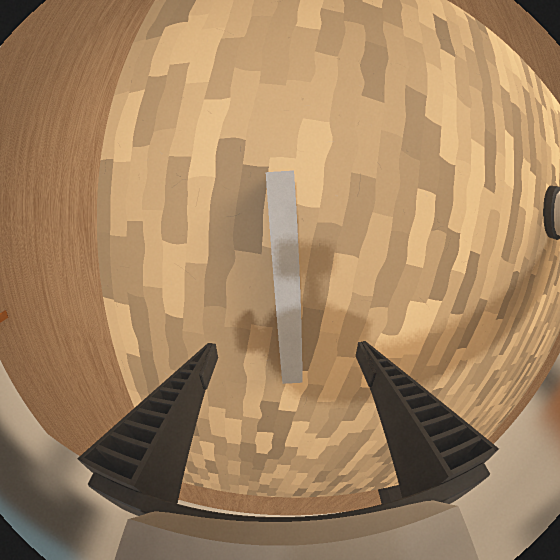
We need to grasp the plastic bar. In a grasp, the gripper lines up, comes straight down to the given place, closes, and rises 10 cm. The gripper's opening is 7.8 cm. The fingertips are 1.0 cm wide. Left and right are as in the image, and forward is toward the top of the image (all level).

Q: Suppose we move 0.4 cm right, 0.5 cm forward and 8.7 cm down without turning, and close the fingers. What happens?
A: It's held firmly, and lifts cleanly.
